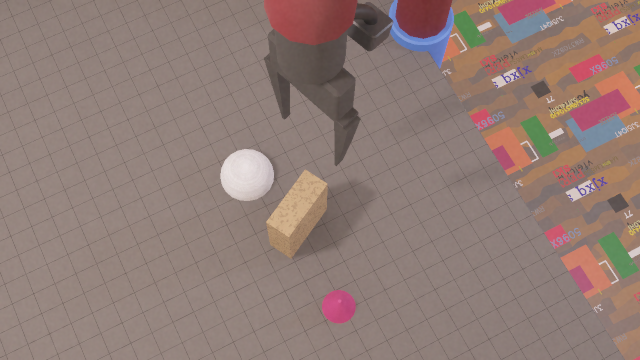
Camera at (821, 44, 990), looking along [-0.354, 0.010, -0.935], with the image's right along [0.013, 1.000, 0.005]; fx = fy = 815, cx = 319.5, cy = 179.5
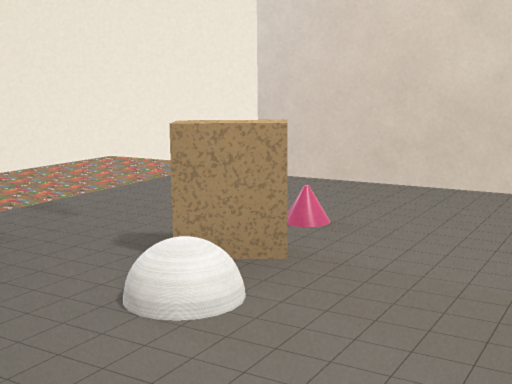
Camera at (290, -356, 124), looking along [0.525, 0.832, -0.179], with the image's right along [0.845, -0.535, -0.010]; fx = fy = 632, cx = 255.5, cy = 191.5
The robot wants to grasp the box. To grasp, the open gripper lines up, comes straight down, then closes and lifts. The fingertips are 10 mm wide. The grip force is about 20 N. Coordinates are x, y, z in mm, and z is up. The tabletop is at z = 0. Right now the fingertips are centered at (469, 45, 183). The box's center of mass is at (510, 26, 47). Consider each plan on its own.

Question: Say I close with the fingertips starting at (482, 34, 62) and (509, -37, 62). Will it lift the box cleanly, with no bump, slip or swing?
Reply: No.

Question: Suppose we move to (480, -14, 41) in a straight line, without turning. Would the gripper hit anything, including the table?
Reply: Yes.

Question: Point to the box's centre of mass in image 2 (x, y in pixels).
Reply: (231, 188)

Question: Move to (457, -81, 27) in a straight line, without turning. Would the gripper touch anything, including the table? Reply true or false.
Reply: false

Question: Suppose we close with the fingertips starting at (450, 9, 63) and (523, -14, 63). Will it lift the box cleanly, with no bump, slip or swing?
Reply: No.

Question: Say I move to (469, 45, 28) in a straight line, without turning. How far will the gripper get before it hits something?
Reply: All the way

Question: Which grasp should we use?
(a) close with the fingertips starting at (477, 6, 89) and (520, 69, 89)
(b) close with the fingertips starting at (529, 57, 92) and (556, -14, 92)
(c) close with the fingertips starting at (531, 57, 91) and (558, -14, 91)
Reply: (a)

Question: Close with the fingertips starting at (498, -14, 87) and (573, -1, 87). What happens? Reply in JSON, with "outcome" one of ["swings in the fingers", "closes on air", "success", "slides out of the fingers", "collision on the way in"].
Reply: {"outcome": "slides out of the fingers"}

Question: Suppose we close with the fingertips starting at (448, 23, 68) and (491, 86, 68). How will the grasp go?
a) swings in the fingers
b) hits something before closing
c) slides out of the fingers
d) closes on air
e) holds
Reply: d

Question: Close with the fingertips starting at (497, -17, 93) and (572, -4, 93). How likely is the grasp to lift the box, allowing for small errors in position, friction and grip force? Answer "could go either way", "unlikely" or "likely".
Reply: unlikely

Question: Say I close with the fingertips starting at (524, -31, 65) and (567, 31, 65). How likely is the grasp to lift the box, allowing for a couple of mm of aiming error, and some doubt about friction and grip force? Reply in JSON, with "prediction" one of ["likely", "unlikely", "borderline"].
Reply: {"prediction": "borderline"}
